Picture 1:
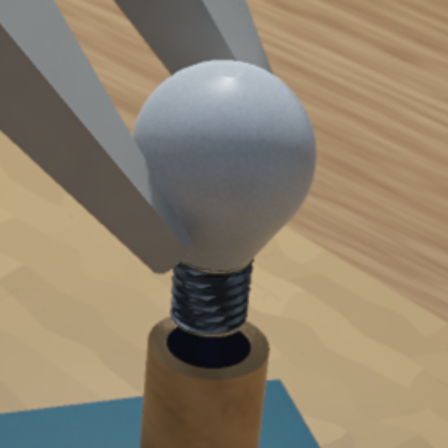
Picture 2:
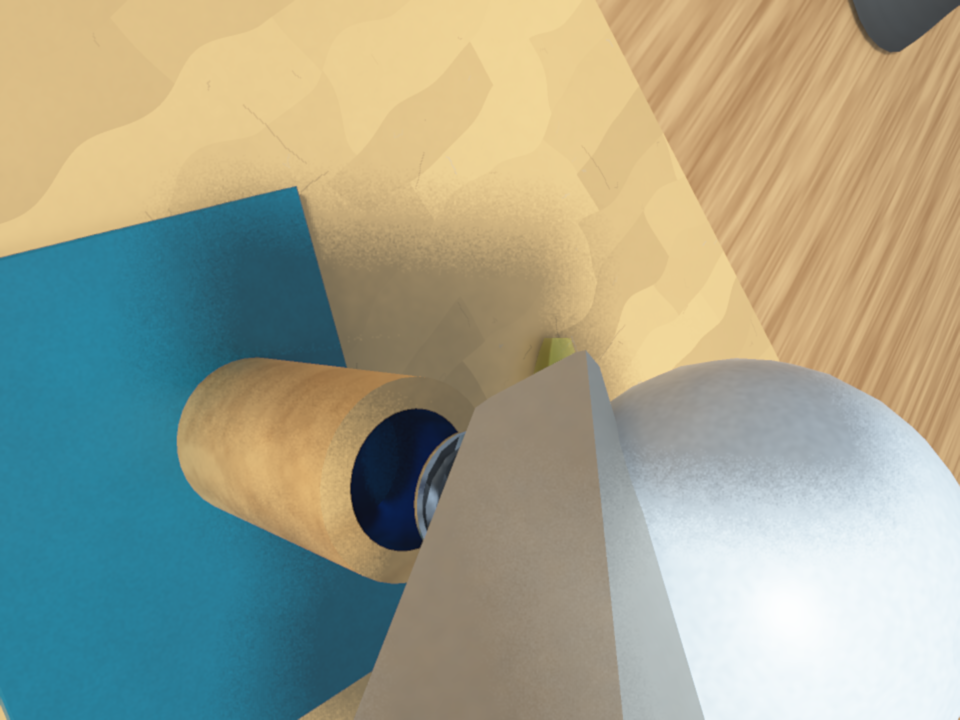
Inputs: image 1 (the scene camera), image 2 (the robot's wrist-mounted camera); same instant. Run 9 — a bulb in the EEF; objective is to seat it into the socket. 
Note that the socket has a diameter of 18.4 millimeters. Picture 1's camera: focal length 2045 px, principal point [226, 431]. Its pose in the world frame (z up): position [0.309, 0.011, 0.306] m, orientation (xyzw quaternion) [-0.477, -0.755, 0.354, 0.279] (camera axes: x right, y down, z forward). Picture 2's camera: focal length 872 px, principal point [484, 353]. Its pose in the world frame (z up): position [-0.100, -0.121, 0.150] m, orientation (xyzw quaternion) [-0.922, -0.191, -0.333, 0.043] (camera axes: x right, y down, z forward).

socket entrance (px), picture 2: [412, 479]
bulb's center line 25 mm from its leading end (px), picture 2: [622, 539]
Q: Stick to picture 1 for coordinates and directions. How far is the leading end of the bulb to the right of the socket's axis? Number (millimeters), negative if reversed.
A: -0.7
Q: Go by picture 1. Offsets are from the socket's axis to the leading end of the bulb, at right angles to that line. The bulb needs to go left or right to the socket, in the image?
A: Right
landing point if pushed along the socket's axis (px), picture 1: [205, 350]
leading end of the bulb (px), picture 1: [208, 316]
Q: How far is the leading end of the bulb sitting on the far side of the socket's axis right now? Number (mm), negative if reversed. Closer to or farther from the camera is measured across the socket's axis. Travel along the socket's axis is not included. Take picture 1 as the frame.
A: -2.3
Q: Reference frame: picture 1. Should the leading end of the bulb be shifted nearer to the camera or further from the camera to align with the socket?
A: further
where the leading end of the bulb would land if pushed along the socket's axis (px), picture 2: [426, 484]
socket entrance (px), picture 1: [208, 344]
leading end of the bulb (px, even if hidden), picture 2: [467, 495]
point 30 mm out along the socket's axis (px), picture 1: [220, 224]
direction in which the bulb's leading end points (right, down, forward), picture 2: [-0.63, -0.05, 0.77]
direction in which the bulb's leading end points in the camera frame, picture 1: [-0.08, 0.80, 0.60]
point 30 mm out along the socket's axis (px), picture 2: [581, 527]
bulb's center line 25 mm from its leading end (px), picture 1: [217, 214]
